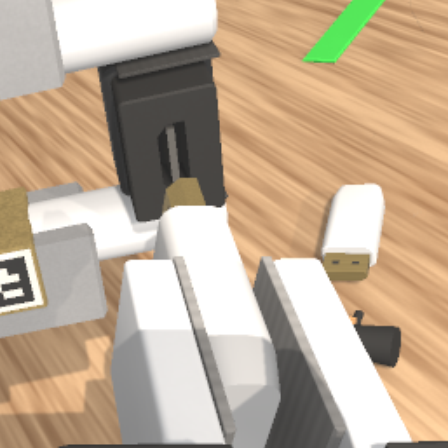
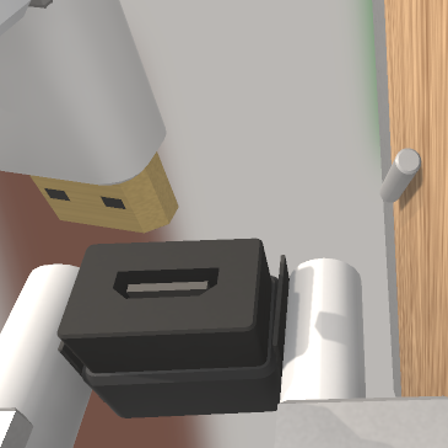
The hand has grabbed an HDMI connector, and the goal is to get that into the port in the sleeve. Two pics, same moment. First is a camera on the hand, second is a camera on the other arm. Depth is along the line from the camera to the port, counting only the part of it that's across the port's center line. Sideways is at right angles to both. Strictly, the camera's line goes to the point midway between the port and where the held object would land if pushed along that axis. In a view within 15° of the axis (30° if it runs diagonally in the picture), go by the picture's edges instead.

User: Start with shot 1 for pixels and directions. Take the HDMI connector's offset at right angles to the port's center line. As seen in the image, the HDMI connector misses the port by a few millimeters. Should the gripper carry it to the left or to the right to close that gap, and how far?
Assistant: To the right, 2.6 mm

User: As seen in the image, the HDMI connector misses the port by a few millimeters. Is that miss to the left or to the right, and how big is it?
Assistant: To the left, 2.6 mm

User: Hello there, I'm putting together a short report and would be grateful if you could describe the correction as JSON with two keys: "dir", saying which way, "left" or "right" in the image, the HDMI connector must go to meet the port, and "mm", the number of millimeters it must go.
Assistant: {"dir": "right", "mm": 2.6}

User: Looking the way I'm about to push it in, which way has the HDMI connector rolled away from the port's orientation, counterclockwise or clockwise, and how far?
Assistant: Clockwise, 13.7°.

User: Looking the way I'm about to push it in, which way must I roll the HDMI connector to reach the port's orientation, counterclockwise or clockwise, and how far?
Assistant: Counterclockwise, 13.7°.
